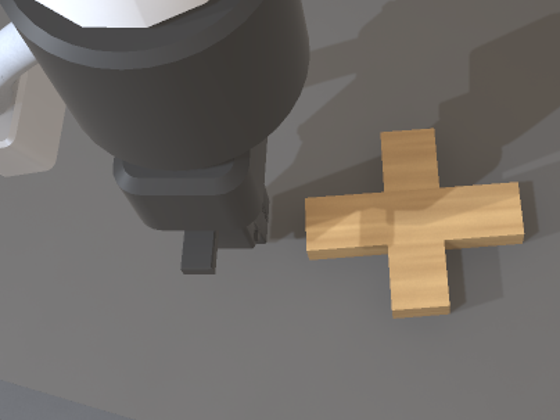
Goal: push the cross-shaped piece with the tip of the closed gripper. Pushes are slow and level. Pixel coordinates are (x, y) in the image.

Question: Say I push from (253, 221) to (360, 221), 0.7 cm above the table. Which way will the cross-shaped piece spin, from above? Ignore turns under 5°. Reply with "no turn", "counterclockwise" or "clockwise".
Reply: no turn

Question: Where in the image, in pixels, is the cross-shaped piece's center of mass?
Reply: (414, 220)

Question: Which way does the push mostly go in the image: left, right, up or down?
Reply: right
